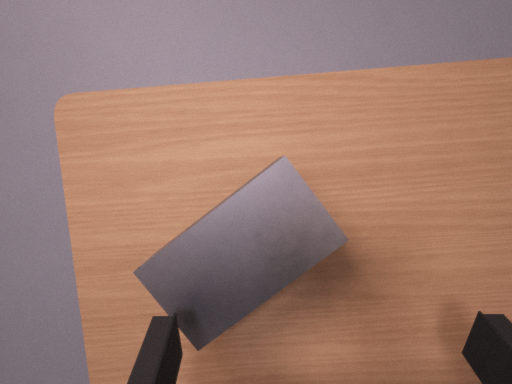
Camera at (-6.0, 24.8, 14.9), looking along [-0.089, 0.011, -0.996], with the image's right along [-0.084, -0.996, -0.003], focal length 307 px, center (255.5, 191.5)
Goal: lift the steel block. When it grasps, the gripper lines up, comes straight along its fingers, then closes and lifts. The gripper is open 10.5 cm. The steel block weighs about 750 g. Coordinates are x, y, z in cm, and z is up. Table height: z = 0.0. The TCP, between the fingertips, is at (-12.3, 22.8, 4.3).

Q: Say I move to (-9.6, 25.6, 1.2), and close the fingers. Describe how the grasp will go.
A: It's held firmly, and lifts cleanly.
